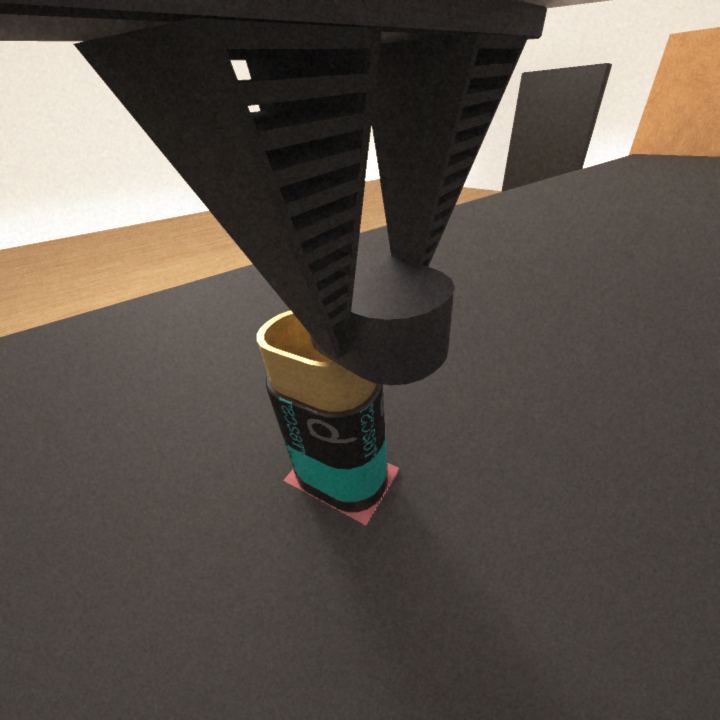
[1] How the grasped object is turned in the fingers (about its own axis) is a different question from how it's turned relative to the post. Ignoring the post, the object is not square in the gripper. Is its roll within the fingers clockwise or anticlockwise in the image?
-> Clockwise
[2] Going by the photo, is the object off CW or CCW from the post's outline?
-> It's off 14° CW.
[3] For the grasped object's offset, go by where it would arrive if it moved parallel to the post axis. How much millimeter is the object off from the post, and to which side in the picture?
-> 18.5 mm to the right
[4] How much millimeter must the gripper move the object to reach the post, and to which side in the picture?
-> 18.5 mm to the left
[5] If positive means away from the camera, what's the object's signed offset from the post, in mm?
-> -8.3 mm
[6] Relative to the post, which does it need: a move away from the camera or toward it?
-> away
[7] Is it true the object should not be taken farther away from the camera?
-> No
